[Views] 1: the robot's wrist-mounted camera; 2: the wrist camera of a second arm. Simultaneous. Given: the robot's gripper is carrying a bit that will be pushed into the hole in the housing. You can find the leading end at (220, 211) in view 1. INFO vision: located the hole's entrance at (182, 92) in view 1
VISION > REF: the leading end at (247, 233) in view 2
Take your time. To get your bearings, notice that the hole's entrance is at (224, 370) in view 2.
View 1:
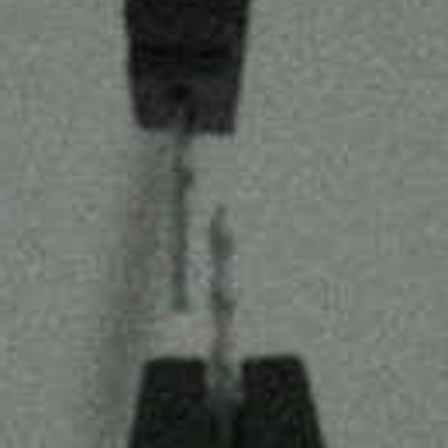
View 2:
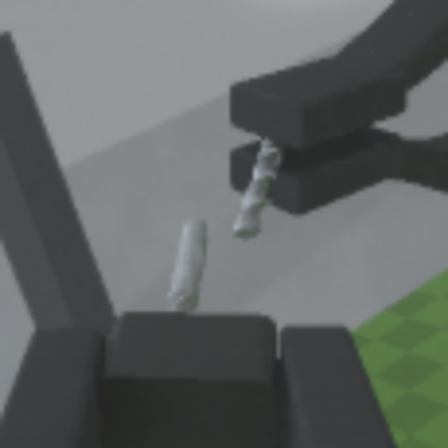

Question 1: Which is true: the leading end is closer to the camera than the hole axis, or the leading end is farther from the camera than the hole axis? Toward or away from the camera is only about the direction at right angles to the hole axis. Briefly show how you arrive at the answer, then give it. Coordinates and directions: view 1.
View 1: leading end at (220, 211), hole at (182, 92)
View 2: leading end at (247, 233), hole at (224, 370)
Let g be the gap along the axis, d the offset away from view 1's camera, and s the offset to the right in view 1
s ≈ 6.6 mm
In view 1 it looks 18.9 mm out along the axis: 0.78 g + 0.63 d - 0.02 s = 18.9
In view 2 it looks 1.5 mm across the axis (right is positive): -0.99 d - 0.11 s = 1.5
Solving: g = 26.2 mm, d = -2.2 mm
Final answer: closer
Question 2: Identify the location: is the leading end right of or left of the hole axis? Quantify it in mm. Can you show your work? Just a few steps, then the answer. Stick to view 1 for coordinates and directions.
Leading end at (220, 211), hole at (182, 92)
Gap along the axis ≈ 26.4 mm
Pushed straight in, it lands at (218, 84)
Its miss has a component of 36.6 px right
Scale that way ≈ 5.57 px/mm
Offset = 36.6 / 5.57 = 6.6 mm
Final answer: 6.6 mm right
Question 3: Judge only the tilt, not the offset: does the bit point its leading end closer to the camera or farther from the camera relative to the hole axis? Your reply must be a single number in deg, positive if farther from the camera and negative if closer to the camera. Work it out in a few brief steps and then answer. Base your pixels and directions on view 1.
If it were straight, the bit would be seen about 59° from end-on
It's seen about 53° from end-on
Its back end leans 59 - 53 = 6° closer to the camera, so its leading end points farther from the camera
Final answer: 6
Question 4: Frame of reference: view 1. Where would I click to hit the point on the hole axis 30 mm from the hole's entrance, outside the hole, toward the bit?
(180, 237)
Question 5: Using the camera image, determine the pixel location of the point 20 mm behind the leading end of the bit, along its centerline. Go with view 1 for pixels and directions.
(223, 319)
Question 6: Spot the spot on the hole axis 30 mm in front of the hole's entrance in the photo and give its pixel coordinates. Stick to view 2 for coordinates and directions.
(234, 260)
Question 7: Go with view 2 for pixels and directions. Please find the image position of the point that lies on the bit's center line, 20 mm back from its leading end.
(263, 181)
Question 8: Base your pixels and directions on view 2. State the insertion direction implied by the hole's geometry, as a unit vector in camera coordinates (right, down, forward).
[-0.08, 0.38, -0.92]
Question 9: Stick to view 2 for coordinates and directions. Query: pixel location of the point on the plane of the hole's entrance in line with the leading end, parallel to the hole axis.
(240, 326)
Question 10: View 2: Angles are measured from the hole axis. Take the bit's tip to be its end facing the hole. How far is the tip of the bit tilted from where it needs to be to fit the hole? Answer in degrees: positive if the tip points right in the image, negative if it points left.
-6°
